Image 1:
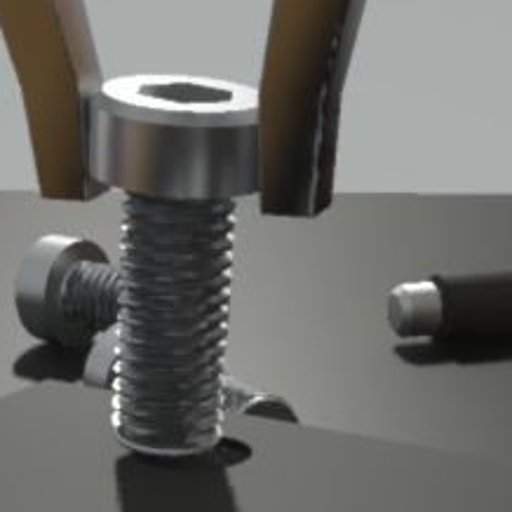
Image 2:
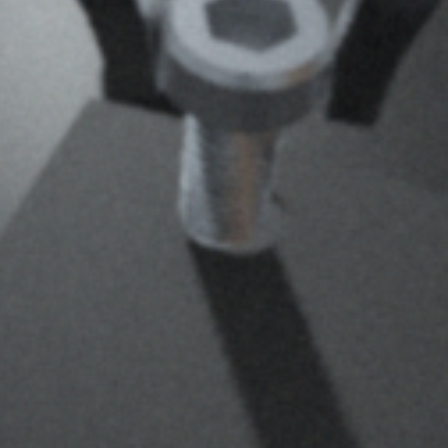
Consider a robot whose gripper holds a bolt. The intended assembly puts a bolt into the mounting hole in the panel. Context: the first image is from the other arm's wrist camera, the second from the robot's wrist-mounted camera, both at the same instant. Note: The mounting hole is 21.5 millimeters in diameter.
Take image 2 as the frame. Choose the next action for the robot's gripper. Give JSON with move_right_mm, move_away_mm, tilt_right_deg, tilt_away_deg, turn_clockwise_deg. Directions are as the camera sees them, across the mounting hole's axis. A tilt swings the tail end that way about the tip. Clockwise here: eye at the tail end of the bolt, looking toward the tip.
{"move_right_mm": 4.6, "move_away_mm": 1.6, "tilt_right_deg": -5, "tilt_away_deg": 4, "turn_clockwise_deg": 0}
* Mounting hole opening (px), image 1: (193, 451)
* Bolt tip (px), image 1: (166, 438)
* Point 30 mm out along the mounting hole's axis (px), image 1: (191, 288)
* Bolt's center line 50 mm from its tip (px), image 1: (181, 162)
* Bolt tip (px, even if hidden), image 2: (222, 214)
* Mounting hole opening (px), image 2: (241, 216)
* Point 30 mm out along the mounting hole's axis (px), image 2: (243, 128)
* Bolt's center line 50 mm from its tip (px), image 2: (244, 63)
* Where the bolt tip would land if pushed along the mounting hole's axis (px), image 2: (222, 221)
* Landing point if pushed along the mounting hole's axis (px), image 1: (167, 452)
